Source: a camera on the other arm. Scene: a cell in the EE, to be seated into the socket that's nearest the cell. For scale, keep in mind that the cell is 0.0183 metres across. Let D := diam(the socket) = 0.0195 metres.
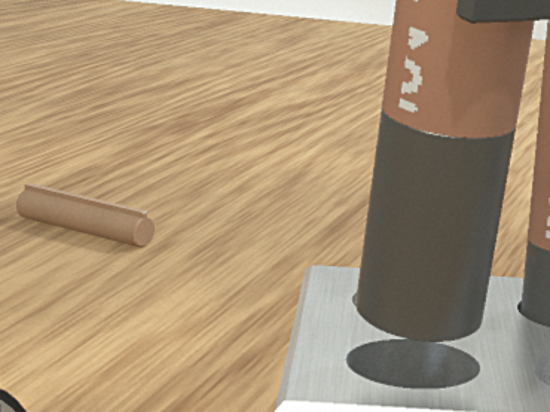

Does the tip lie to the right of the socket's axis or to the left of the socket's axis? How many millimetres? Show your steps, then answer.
Tip at (418, 313), socket at (413, 362)
Gap along the axis ≈ 7.5 mm
Pushed straight in, it lands at (414, 362)
Its miss has a component of 1.9 px to the right
Scale that way ≈ 6.93 px/mm
Offset = 1.9 / 6.93 = 0.3 mm
Answer: 0.3 mm right
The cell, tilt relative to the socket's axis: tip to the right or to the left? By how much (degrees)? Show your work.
Tip at (418, 313)
30 mm back along its center line: (449, 114)
If it were straight, that would be at (433, 106)
The difference has a component of 16.2 px to the right
At about 7.38 px/mm, that's 16.2 / 7.38 = 2.2 mm
Its back end leans asin(2.2 / 30) = 4° that way, so its tip points to the left
Answer: 4° left
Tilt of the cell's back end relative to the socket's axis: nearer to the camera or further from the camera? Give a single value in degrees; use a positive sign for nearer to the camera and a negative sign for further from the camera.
7
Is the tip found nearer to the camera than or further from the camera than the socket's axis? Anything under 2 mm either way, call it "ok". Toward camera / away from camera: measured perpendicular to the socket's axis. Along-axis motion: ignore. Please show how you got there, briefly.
Tip at (418, 313), socket at (413, 362)
Gap along the axis ≈ 7.5 mm
Pushed straight in, it lands at (414, 362)
Its miss has a component of 0.6 px further from the camera
Scale that way ≈ 2.52 px/mm
Offset = 0.6 / 2.52 = 0.2 mm
Answer: ok
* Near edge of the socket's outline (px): (411, 388)
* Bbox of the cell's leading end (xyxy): [355, 285, 481, 343]
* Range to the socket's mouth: 19.8 cm
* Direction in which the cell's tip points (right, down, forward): [-0.12, 0.91, 0.39]
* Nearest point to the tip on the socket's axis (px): (416, 313)
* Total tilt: 8°
